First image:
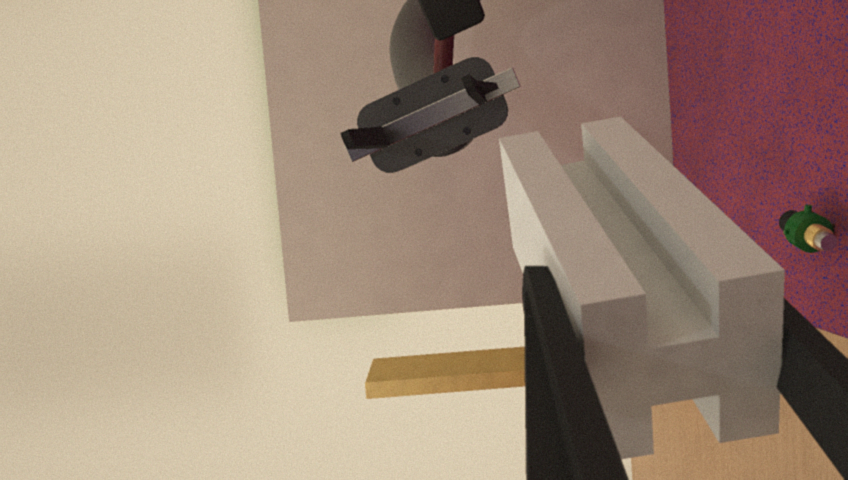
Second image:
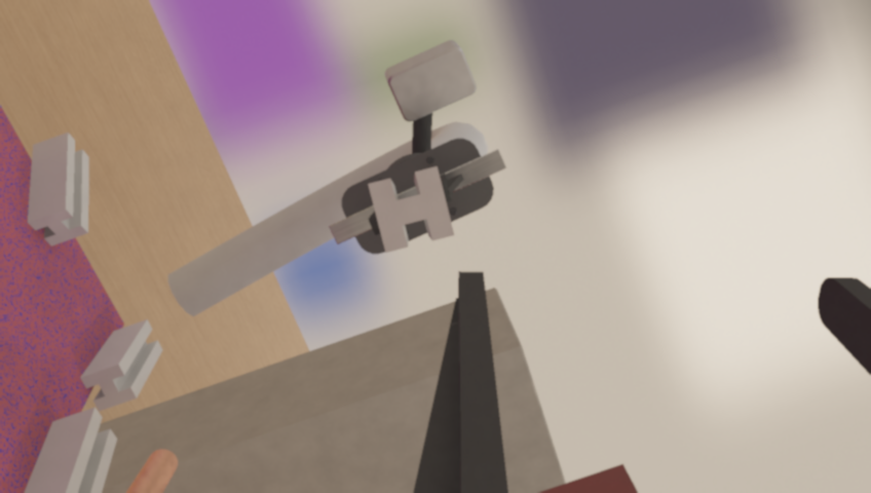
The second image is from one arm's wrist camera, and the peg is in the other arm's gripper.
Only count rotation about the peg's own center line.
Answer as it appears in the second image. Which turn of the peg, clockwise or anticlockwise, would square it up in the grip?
Anticlockwise
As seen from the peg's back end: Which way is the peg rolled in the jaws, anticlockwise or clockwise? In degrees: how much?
Anticlockwise, 10 deg
